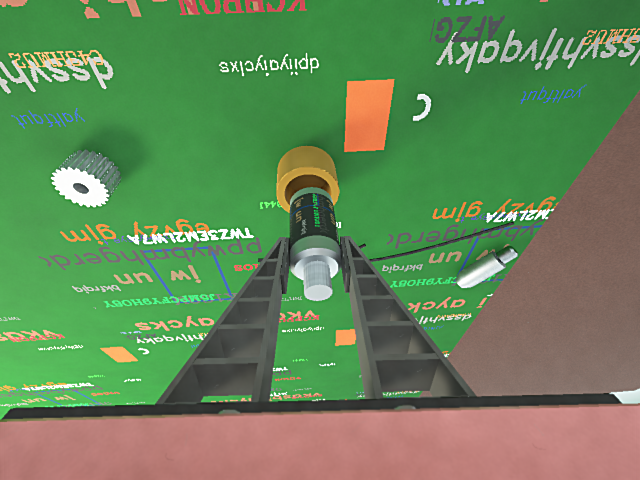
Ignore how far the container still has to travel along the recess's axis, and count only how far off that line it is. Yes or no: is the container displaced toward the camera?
Yes
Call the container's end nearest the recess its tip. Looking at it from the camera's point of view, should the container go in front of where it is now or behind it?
behind
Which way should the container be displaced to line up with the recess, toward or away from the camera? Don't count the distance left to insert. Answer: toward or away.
away
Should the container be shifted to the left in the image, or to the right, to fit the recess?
It should be shifted to the left.
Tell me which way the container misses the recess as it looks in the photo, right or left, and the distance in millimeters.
Right, 1.4 millimeters
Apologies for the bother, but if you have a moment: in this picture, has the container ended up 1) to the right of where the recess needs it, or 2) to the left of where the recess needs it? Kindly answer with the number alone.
1
